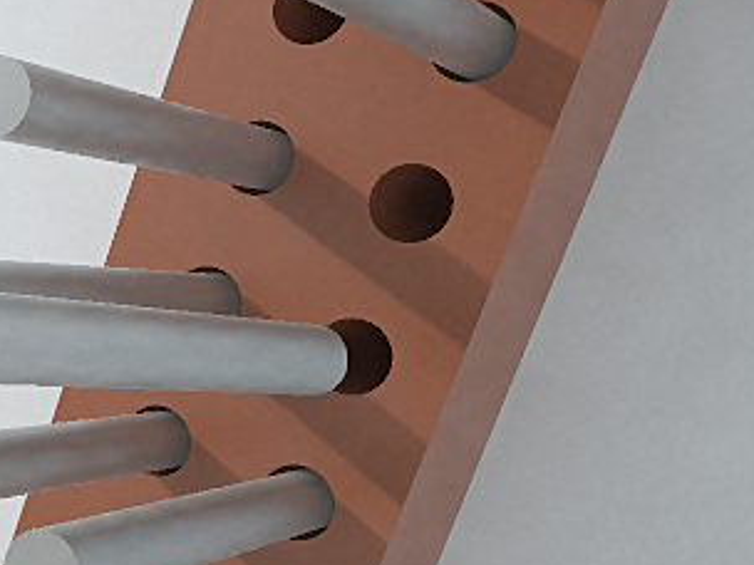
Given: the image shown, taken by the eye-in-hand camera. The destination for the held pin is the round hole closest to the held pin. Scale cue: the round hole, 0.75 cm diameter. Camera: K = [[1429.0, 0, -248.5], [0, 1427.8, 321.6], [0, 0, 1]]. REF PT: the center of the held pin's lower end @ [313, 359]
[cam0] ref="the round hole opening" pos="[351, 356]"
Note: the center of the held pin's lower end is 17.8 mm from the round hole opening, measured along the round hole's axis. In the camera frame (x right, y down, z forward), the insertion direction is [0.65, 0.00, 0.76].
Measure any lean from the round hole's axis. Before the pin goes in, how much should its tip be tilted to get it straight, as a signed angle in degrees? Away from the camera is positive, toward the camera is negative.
+8°
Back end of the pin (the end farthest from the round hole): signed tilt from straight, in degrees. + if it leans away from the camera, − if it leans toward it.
8°
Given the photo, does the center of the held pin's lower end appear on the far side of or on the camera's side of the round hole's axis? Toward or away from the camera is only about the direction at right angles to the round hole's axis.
camera's side
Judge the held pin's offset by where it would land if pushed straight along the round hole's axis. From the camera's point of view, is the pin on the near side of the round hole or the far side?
The near side.
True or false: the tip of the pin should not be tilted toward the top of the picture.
False
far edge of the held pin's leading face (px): [279, 362]
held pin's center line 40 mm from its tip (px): [23, 340]
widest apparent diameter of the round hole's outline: 81 px
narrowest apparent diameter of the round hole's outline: 77 px
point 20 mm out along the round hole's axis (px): [275, 360]
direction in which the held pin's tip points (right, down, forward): [0.74, 0.05, 0.67]
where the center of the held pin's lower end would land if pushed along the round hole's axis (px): [377, 356]
